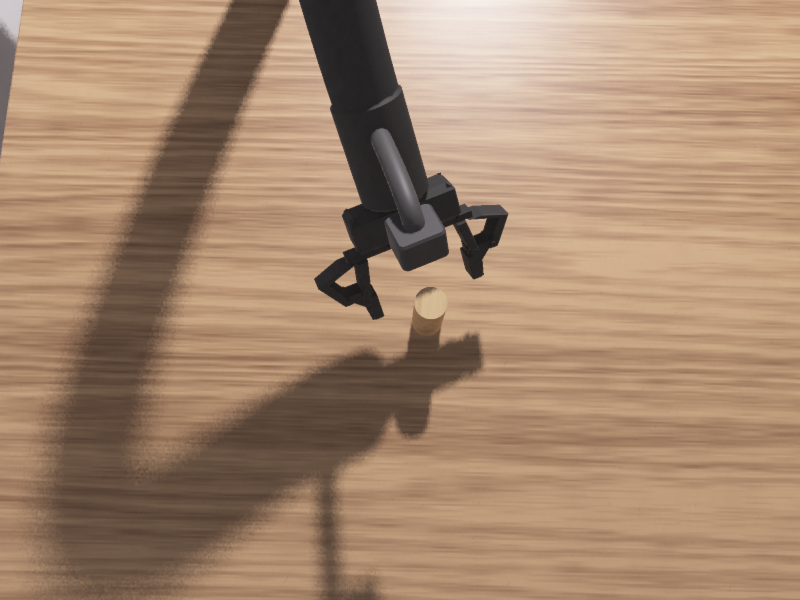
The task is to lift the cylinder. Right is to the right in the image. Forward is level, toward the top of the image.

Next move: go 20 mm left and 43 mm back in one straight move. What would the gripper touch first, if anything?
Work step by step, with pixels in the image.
Path of the gripper's tip: (425, 292) to (400, 346)
Height above the table: 51 mm to 51 mm
After 37 mm, a finger hits the cylinder at (445, 297).
Answer: The cylinder
